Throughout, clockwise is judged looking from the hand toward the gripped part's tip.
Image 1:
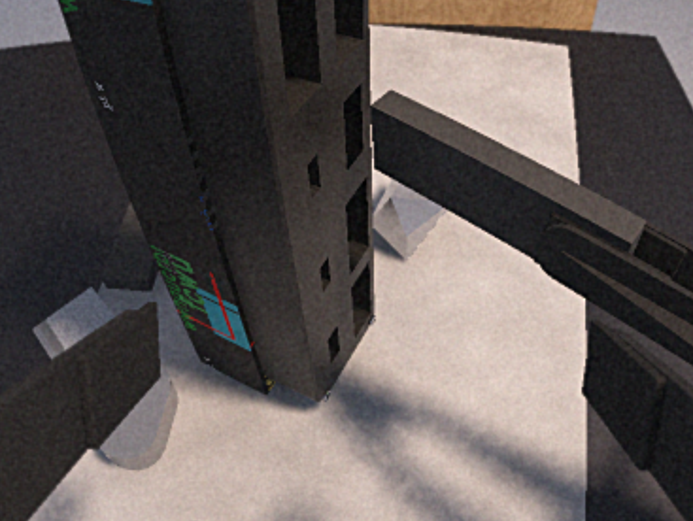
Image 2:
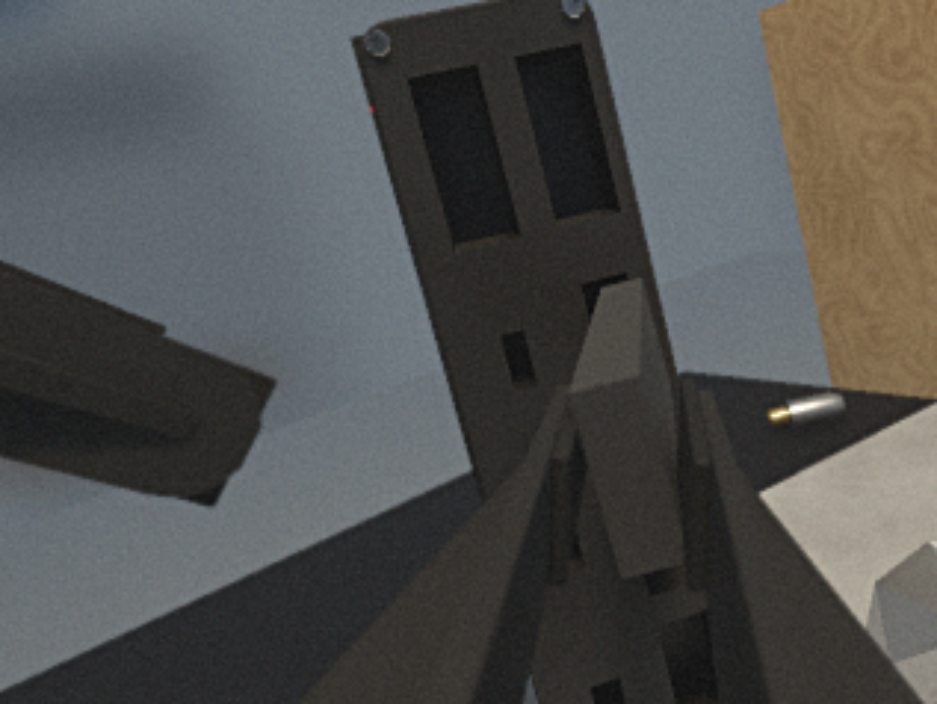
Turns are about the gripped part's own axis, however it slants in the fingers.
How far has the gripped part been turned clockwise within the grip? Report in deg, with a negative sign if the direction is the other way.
-17

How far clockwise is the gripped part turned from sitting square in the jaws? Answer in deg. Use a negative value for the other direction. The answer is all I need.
-17

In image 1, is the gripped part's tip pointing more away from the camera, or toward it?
Away

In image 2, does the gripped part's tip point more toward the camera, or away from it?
Away
